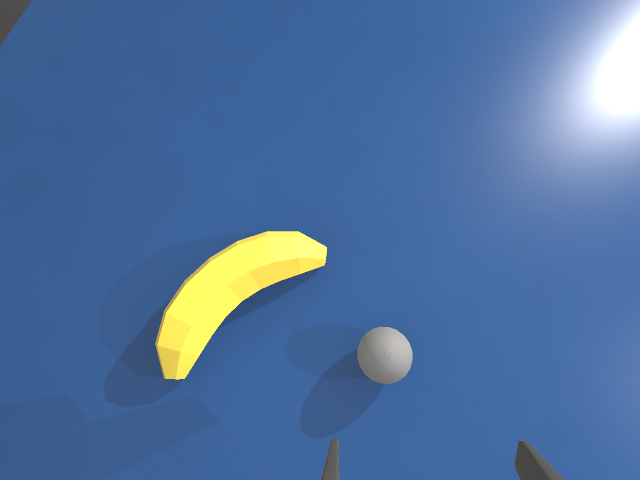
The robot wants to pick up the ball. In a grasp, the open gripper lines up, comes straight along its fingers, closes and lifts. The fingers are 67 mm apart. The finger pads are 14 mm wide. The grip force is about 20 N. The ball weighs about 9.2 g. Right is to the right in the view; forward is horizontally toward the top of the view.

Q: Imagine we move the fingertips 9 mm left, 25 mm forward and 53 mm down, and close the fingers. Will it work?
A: No
